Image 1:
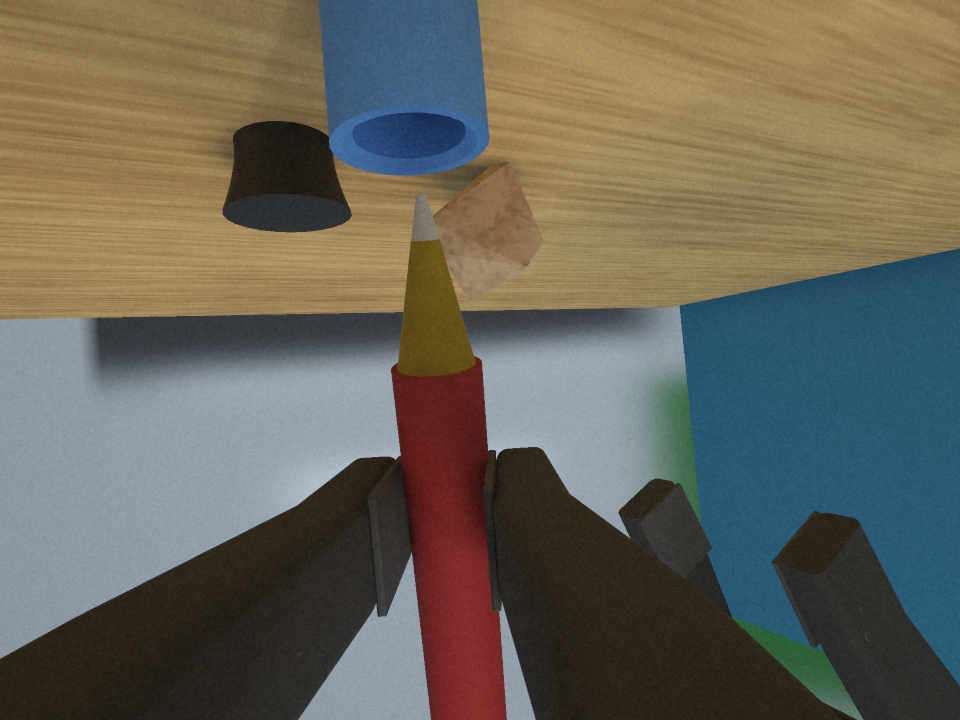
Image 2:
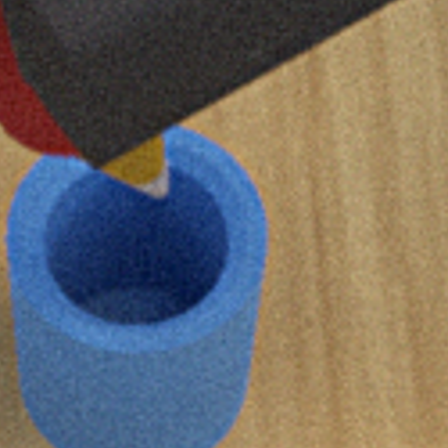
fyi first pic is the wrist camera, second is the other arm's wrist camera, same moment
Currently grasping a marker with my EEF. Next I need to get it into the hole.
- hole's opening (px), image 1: (410, 145)
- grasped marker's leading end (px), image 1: (421, 195)
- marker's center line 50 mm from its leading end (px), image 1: (448, 490)
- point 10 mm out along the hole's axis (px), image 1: (415, 208)
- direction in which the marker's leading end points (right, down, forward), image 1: [-0.07, -0.96, -0.26]
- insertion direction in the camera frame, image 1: [-0.09, -1.00, 0.04]
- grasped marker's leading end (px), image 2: (159, 189)
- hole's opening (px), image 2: (136, 233)
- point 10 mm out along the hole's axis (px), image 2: (137, 179)
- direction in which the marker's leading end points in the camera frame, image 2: [0.31, 0.24, 0.92]
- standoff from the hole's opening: 8.5 mm
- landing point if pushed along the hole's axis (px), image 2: (157, 234)
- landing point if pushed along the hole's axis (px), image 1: (416, 140)

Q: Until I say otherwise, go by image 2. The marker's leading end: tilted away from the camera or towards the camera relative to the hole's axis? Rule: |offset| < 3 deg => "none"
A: away

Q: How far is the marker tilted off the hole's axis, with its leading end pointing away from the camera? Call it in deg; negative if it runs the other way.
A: 8.7

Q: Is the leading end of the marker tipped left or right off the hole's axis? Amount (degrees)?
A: right, 14.9 deg

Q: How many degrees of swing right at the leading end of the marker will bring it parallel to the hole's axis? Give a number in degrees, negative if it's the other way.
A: -14.9

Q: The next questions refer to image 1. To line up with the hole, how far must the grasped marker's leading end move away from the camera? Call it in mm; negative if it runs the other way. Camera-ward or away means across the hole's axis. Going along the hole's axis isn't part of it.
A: 1.7

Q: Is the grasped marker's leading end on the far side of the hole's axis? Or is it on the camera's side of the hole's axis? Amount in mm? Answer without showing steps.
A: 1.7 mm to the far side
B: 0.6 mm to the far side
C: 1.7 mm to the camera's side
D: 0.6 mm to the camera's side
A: C

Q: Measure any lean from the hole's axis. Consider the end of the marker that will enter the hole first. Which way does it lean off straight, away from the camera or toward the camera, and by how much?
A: Toward the camera, 17.2°

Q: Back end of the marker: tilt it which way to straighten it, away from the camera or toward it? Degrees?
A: Toward the camera, 17.2°
